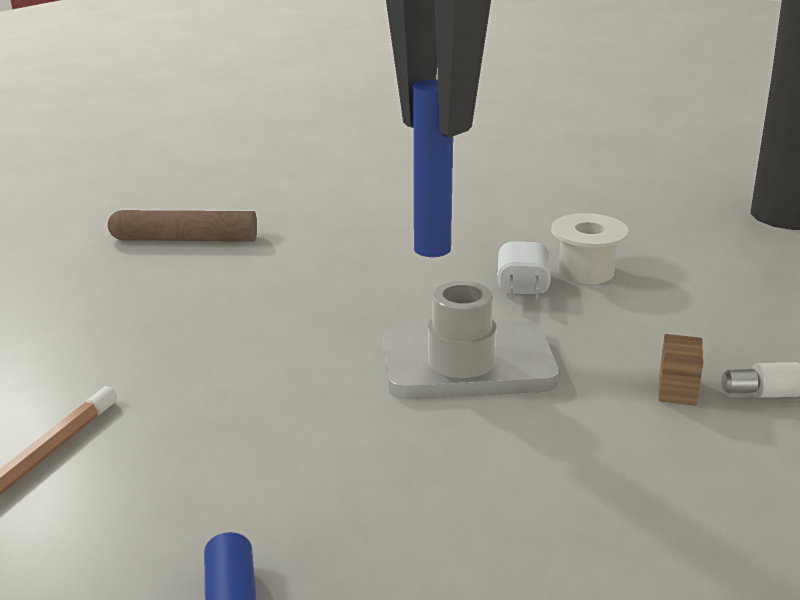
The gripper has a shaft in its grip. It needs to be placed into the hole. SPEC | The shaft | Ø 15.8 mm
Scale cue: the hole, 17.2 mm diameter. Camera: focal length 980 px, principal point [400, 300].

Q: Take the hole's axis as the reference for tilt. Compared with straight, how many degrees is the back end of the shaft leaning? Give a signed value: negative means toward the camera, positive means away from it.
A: -2°
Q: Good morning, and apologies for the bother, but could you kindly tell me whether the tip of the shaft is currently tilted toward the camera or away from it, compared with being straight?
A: Away
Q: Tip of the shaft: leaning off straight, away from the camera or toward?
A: Away
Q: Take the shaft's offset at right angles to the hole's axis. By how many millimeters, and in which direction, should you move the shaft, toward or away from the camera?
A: 5.7 mm toward the camera
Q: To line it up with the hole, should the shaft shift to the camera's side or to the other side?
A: the camera's side
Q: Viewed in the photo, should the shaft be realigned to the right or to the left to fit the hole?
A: Right
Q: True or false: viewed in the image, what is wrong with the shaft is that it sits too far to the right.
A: False
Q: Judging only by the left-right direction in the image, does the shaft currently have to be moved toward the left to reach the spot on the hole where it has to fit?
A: No
